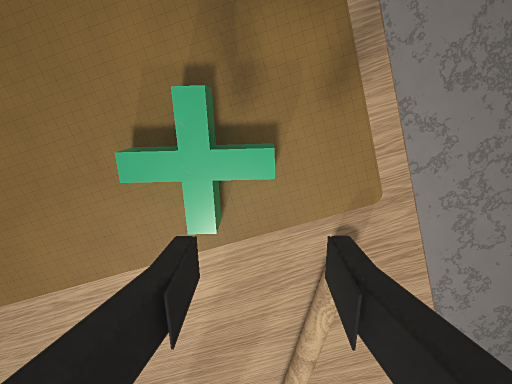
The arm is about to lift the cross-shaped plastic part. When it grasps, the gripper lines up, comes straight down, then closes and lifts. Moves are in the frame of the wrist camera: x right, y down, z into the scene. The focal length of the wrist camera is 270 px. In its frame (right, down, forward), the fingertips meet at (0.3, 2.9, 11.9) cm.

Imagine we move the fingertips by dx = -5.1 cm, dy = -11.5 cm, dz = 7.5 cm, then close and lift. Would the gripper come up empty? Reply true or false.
true

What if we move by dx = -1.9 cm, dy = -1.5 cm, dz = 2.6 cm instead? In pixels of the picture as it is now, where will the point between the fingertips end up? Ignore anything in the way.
(225, 218)

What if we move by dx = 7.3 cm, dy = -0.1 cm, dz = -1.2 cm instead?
(449, 262)

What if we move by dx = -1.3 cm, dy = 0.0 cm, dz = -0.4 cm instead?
(230, 259)

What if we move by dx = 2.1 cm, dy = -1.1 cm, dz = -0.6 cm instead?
(312, 233)

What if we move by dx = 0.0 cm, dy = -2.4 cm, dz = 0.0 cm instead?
(262, 201)

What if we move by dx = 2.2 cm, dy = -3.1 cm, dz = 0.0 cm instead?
(311, 187)

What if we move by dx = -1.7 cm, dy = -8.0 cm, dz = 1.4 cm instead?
(227, 87)

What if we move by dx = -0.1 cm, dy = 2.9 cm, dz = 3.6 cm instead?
(258, 293)
